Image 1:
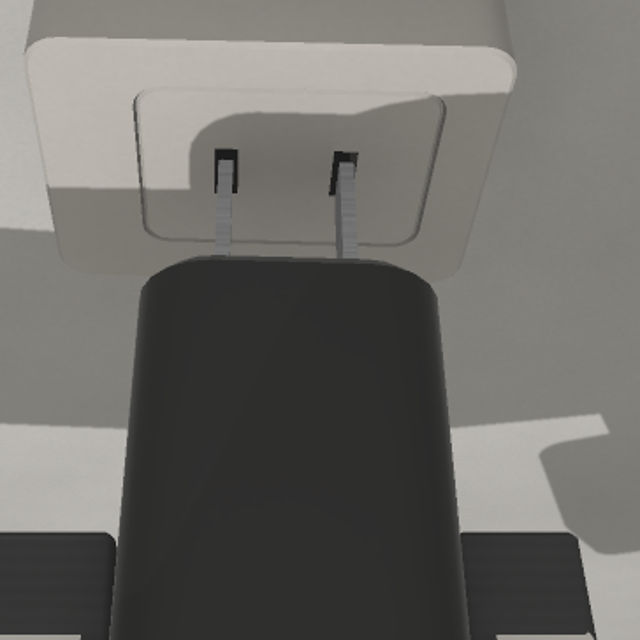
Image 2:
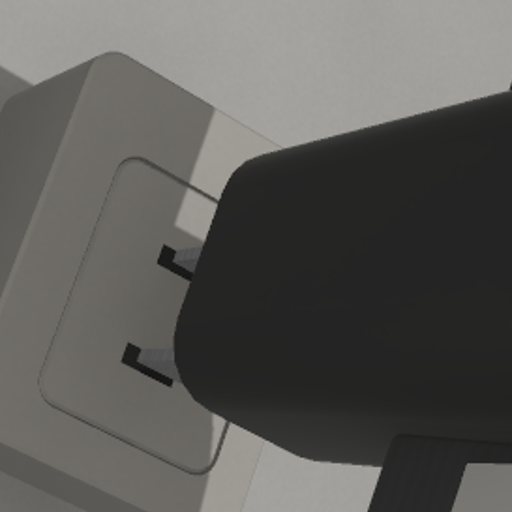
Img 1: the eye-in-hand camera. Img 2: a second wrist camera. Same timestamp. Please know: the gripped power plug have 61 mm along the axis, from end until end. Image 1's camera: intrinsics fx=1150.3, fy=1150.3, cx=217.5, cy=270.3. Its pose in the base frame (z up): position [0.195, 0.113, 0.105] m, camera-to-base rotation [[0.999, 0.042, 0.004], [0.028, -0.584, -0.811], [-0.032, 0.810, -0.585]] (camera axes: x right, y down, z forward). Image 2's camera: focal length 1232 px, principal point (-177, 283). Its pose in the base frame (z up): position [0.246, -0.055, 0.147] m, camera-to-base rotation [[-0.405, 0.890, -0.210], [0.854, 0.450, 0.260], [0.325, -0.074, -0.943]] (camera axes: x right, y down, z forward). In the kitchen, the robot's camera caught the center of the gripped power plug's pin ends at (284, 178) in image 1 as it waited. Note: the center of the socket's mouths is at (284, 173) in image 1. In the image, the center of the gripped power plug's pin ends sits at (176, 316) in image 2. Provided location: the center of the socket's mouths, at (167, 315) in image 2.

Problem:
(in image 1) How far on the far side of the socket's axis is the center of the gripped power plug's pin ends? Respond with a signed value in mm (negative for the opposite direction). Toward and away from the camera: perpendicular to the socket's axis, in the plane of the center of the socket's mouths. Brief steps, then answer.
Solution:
Image 1: tip at (284, 178), socket at (284, 173)
Image 2: tip at (176, 316), socket at (167, 315)
Let g be the gap along the axis, d the offset away from image 1's camera, and s the offset to the right in image 1
s ≈ 0.0 mm
In image 1 it looks 0.6 mm out along the axis: 0.76 g + 0.65 d = 0.6
In image 2 it looks 1.0 mm out along the axis: 0.57 g - 0.74 d - 0.36 s = 1.0
Solving: g = 1.2 mm, d = -0.4 mm
Final answer: -0.4
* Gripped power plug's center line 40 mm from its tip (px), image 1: (285, 527)
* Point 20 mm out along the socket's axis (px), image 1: (285, 327)
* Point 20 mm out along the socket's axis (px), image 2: (282, 306)
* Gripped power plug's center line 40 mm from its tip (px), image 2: (453, 294)
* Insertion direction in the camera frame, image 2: [-0.33, 0.07, 0.94]
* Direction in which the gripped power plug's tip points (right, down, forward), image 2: [-0.33, 0.07, 0.94]
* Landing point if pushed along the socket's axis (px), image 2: (170, 317)
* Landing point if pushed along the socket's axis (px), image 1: (284, 170)
